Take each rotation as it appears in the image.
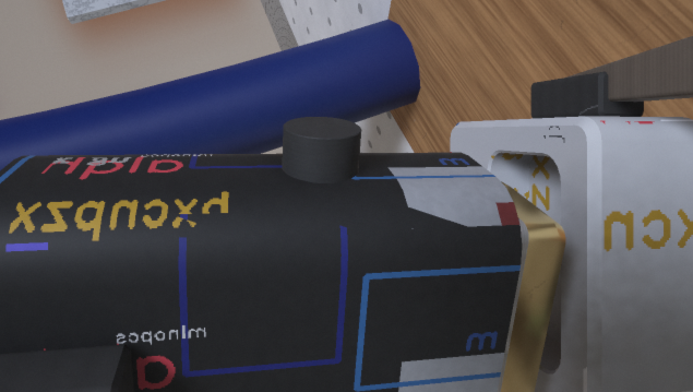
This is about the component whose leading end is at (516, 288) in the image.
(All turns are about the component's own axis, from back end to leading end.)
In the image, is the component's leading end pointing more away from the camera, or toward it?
away
